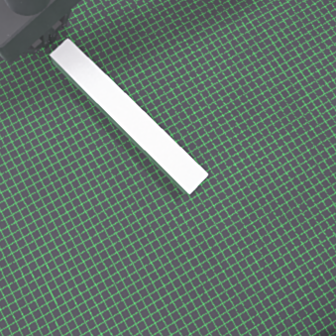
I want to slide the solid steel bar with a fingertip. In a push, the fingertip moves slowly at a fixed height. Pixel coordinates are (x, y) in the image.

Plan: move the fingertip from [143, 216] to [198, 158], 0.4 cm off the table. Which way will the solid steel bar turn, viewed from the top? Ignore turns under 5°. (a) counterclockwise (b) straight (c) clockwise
a
